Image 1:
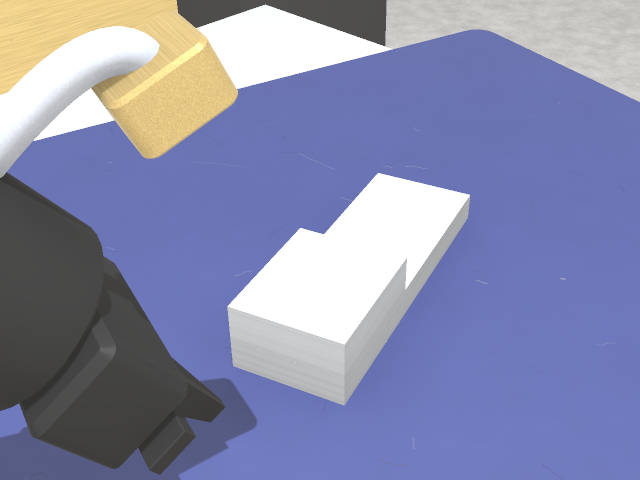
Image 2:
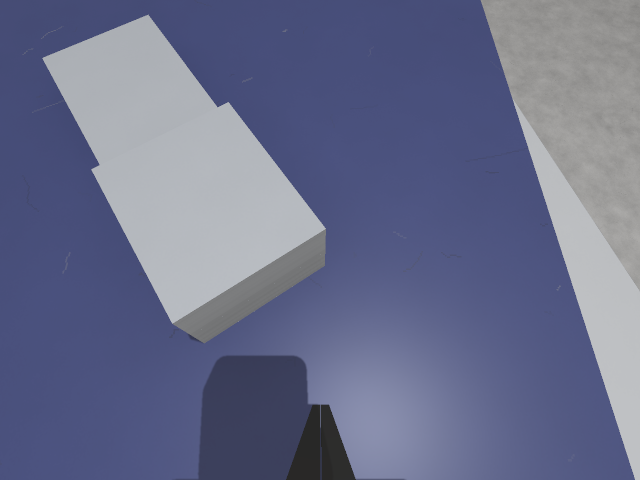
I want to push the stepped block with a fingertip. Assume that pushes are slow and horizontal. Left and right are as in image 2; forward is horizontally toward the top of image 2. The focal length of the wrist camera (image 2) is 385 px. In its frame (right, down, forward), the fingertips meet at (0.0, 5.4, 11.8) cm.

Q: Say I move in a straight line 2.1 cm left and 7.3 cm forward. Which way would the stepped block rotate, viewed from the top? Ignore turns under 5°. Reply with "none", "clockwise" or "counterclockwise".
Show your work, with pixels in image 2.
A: The push goes from (320, 415) to (266, 207).
In image 2, it goes mostly up.
The center of mass is at (183, 170). Projected to the push's height, it's at (175, 155).
The push's line passes right of the center of mass.
Pushing up, right of the center of mass, turns it counterclockwise.
Answer: counterclockwise

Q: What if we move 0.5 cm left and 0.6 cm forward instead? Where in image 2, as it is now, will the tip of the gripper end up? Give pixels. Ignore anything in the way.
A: (305, 392)
